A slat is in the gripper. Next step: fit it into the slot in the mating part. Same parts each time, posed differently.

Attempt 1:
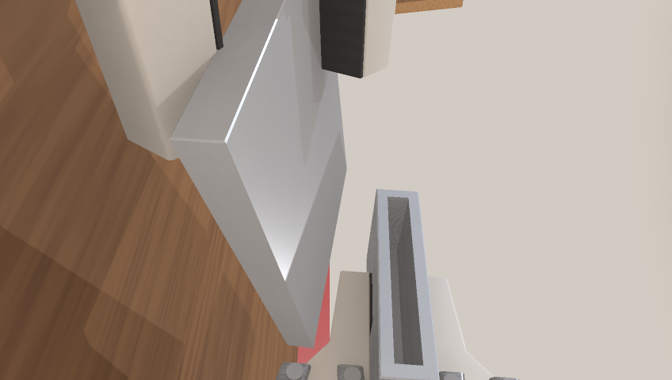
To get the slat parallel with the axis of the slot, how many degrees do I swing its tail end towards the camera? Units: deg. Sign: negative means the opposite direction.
-9
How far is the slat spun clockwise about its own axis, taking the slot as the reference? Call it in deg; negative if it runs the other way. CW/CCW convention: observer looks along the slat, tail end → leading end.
6
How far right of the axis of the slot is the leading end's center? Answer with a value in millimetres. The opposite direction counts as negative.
-23.4
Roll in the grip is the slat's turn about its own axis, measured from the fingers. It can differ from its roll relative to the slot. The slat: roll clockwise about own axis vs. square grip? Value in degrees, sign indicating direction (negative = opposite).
-29
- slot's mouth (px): [402, 267]

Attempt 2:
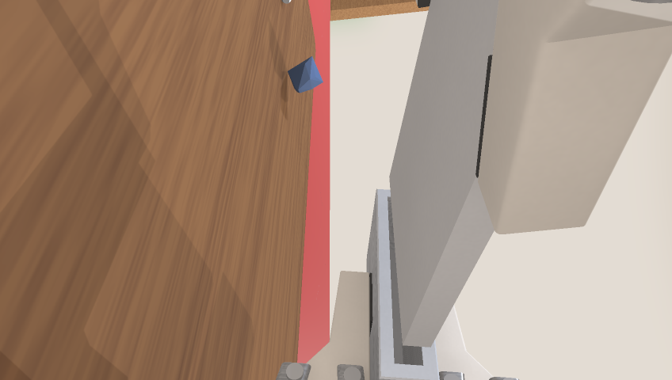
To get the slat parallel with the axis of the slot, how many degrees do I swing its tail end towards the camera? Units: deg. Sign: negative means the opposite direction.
1
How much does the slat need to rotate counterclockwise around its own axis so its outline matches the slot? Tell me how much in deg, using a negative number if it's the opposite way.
-1
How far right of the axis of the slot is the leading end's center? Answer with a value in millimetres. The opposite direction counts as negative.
-0.3
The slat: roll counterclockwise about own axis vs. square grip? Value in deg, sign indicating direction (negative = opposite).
-2
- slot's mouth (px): [402, 267]

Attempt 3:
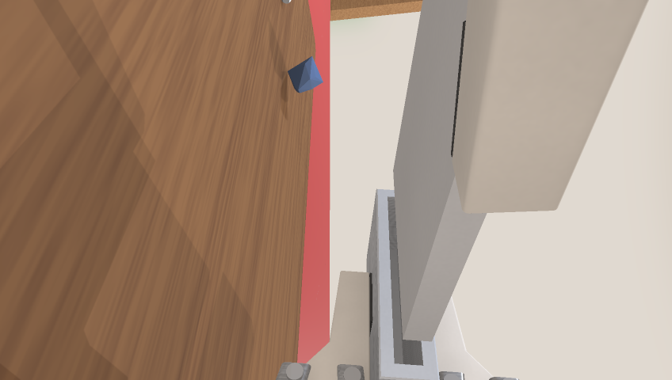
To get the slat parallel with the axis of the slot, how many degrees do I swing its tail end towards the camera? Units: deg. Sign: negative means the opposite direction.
0
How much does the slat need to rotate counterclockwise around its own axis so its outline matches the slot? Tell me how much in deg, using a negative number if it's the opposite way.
0
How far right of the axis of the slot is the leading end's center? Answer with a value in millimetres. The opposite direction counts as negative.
0.0
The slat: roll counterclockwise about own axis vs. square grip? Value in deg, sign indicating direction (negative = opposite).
0
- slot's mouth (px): [402, 267]

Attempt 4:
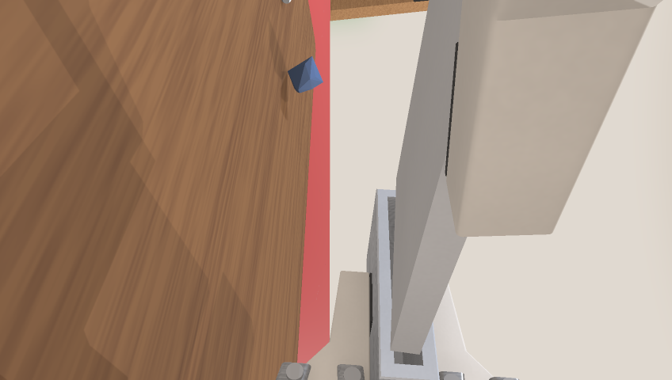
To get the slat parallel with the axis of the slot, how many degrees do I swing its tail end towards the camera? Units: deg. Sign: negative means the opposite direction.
0
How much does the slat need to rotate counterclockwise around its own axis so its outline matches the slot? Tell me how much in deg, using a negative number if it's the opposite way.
4
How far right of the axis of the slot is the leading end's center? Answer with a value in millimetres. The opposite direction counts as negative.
-0.2
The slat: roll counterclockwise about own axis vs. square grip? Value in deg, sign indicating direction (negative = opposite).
-4
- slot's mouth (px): [402, 267]

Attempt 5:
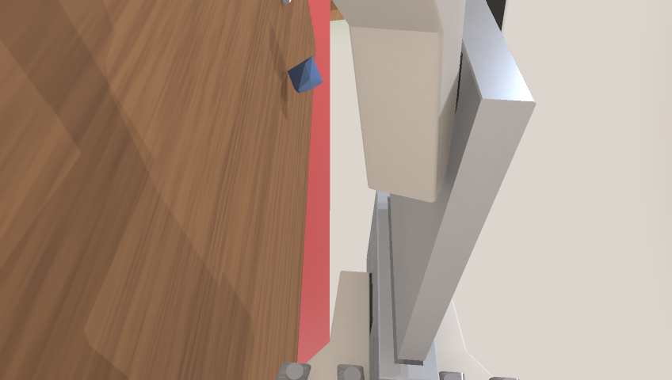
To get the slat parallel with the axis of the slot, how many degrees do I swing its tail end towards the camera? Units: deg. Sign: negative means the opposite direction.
0
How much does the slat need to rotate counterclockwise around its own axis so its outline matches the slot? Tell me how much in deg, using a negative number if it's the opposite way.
0
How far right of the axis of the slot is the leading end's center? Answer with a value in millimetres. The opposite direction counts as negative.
0.2
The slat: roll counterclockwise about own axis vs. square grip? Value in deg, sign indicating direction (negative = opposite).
22
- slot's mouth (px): [402, 267]
